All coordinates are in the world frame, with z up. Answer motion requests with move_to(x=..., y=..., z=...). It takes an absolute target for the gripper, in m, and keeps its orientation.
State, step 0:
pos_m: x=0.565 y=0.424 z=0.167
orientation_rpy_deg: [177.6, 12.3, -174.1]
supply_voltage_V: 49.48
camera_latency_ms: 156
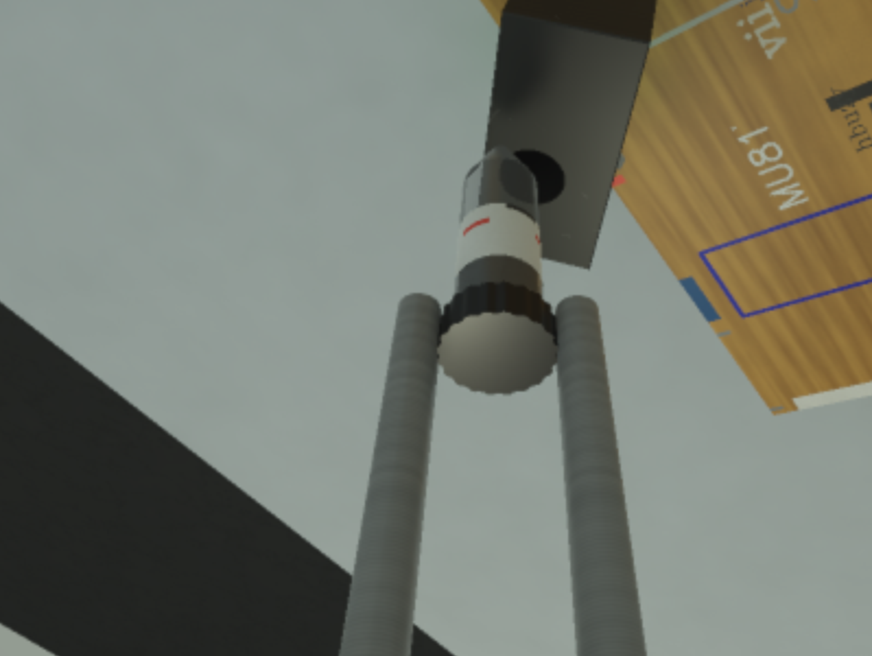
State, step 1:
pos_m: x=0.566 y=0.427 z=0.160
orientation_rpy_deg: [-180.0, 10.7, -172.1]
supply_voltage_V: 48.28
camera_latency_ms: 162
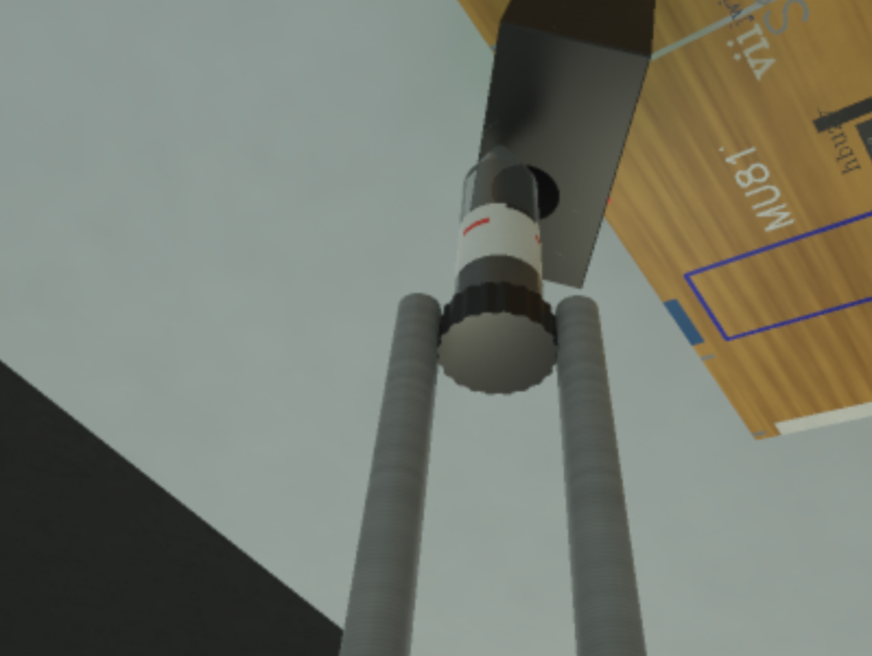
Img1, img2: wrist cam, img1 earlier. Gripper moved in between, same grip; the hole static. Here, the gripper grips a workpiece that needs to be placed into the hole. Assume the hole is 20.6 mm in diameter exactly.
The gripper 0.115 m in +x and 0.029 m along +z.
move_to(x=0.681, y=0.427, z=0.189)
